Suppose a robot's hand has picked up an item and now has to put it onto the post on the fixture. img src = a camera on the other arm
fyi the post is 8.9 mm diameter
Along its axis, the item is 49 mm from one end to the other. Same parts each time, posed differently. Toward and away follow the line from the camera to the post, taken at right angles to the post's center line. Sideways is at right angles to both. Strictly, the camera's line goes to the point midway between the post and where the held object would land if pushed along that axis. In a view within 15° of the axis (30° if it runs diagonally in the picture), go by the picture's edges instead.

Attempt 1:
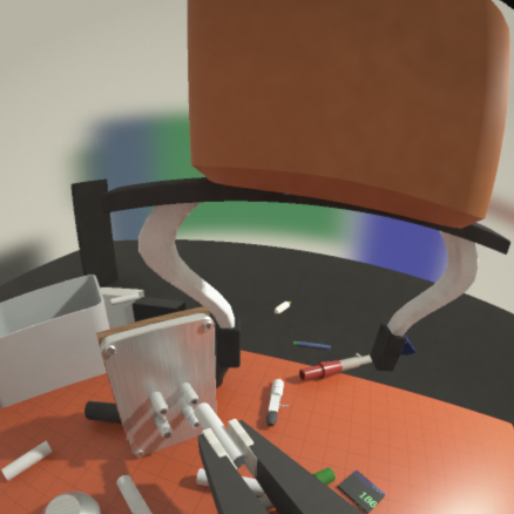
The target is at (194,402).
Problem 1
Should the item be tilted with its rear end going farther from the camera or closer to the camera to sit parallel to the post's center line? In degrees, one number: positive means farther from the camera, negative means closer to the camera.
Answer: 0
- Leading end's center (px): (201,409)

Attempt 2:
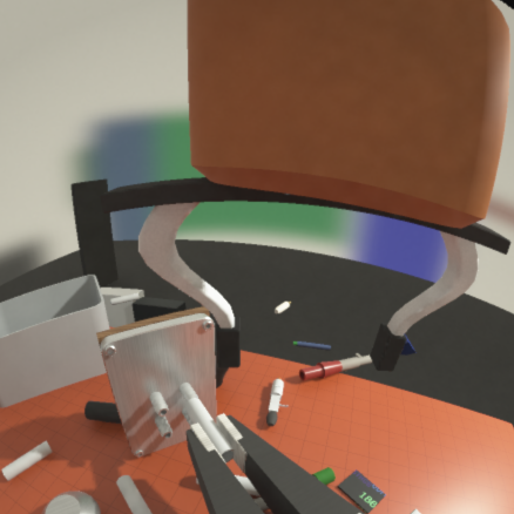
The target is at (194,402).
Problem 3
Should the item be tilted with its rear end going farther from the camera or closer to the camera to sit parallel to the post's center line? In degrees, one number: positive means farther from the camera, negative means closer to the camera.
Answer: 0
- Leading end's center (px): (192,404)

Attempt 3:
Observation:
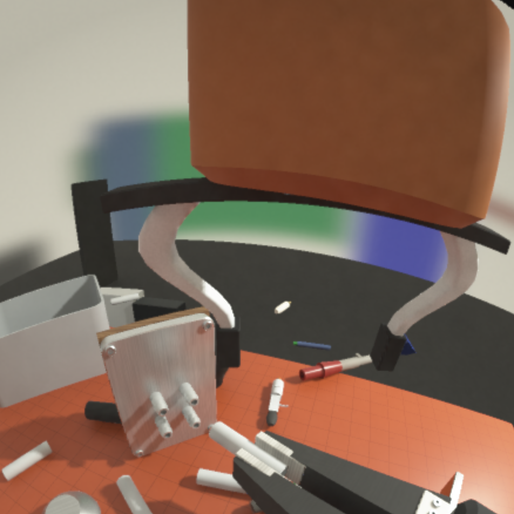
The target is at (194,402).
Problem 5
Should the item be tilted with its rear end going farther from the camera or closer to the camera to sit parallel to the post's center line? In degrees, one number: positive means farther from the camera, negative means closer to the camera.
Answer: -8
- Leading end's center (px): (215,429)

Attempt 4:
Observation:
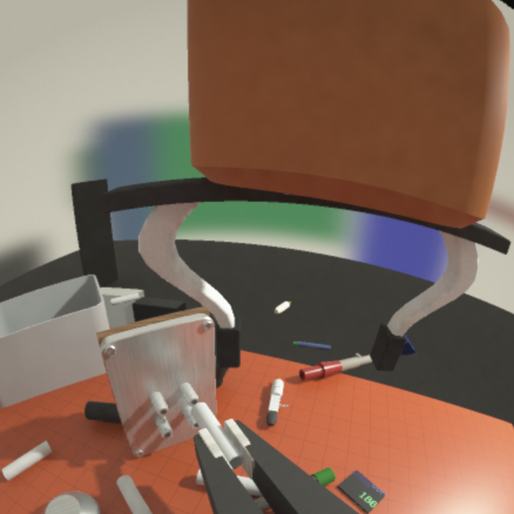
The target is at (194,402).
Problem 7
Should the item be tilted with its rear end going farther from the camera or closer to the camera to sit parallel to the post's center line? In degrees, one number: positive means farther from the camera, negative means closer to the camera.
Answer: 0
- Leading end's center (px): (198,409)

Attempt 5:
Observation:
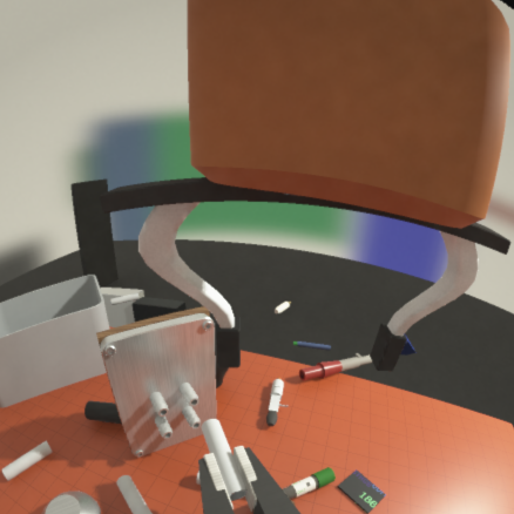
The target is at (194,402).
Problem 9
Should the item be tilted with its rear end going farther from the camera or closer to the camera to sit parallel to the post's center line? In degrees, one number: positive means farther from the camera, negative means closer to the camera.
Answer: -3
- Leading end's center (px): (210,424)

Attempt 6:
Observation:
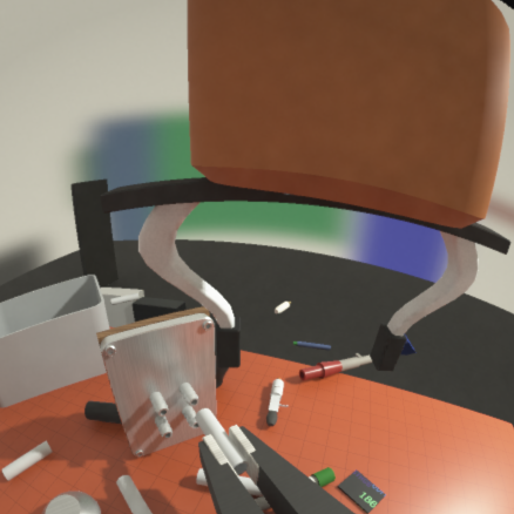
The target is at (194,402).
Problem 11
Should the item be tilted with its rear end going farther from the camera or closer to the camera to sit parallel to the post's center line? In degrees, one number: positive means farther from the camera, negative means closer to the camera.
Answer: 1
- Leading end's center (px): (202,415)

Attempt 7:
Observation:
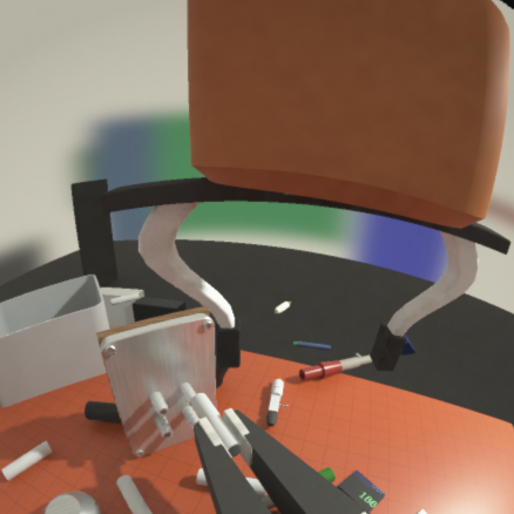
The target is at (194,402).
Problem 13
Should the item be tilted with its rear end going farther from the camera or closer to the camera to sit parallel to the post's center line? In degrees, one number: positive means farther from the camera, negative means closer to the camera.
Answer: 0
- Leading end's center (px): (198,399)

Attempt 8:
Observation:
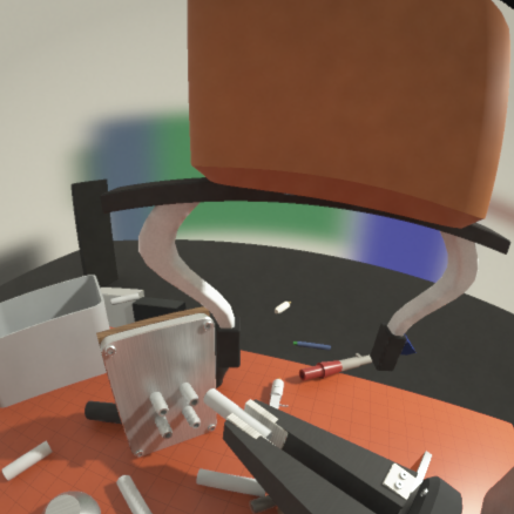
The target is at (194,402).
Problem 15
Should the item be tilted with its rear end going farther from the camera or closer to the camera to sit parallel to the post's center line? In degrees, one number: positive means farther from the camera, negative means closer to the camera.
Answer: -14
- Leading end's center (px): (209,395)
